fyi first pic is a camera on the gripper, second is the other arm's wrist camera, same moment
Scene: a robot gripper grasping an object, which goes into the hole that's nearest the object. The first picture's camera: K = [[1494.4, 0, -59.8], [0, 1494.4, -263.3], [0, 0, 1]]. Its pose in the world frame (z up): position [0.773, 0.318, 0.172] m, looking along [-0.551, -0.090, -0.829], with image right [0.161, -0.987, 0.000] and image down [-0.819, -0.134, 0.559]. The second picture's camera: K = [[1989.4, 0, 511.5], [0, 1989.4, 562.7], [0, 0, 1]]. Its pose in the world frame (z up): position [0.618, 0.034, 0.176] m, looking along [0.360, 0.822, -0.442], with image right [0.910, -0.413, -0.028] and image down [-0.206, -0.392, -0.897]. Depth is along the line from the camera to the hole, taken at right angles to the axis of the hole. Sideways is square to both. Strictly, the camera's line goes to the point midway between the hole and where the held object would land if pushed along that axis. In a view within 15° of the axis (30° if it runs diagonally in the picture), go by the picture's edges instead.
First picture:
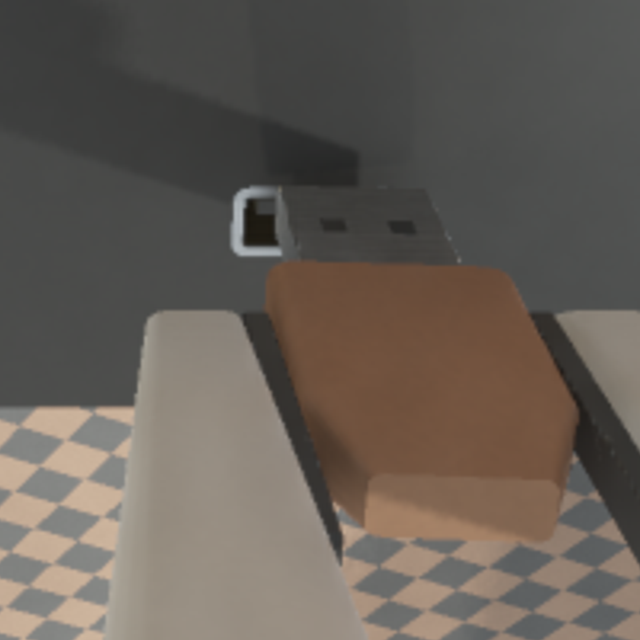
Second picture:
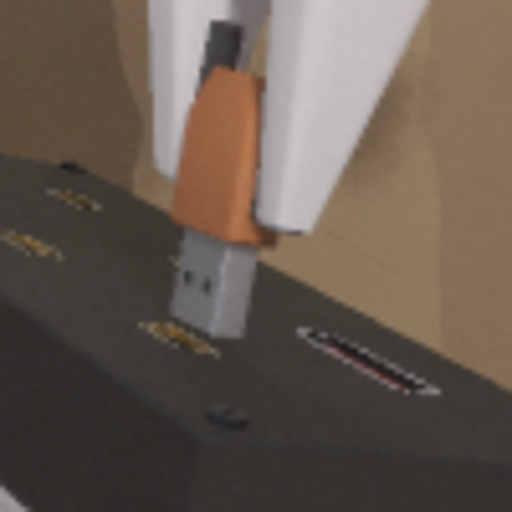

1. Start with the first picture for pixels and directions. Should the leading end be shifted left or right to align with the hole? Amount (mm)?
left, 2.9 mm
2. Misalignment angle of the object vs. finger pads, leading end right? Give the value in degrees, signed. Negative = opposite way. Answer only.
2.9
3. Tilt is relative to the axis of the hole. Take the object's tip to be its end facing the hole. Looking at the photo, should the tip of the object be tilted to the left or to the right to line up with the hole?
To the left.
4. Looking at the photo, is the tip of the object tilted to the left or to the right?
To the right.
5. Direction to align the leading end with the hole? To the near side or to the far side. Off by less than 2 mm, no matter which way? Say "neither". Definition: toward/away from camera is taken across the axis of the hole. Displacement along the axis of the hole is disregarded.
neither
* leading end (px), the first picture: (350, 209)
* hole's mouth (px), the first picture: (316, 222)
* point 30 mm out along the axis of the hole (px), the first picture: (430, 488)
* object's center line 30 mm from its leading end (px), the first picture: (452, 485)
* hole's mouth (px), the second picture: (177, 338)
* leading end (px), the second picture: (205, 328)
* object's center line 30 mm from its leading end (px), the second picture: (247, 90)
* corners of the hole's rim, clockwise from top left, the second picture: (140, 323), (173, 327), (215, 353), (181, 349)
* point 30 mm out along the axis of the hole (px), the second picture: (227, 103)
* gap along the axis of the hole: 2.2 mm
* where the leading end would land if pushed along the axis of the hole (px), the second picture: (202, 344)
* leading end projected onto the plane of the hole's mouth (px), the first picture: (343, 195)
